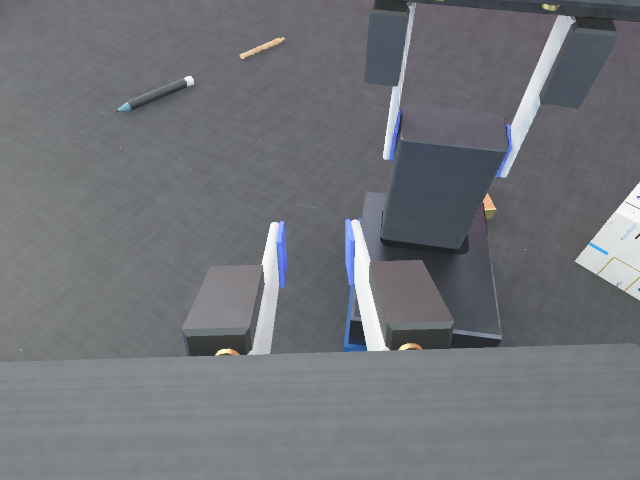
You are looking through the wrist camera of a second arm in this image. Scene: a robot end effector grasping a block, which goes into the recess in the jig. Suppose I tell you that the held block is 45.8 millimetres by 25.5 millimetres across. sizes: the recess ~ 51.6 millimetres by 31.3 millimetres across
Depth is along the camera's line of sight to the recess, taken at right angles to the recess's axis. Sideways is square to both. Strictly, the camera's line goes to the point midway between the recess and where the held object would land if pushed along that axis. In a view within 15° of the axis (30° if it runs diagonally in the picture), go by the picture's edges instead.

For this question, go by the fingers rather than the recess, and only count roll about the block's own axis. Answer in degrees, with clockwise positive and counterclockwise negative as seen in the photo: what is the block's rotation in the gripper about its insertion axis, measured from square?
-4°
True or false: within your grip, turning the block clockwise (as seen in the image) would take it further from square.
False
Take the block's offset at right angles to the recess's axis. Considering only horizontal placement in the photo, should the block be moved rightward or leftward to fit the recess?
It should be moved rightward.
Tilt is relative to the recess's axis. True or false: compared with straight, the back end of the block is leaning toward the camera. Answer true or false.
true
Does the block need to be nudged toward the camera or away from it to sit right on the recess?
Away from it
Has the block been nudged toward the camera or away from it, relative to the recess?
Toward it
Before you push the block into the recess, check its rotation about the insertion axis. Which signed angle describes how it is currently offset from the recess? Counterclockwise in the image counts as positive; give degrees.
-2°
